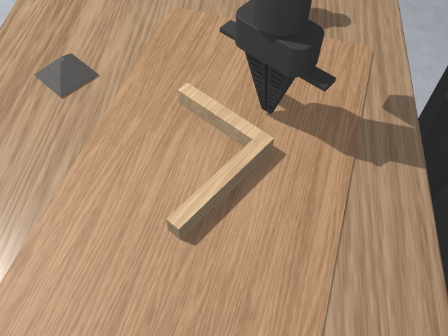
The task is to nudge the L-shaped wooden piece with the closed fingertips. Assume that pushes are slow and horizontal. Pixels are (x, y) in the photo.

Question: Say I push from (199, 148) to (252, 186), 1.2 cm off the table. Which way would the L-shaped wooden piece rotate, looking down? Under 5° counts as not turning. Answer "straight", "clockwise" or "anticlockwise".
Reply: anticlockwise
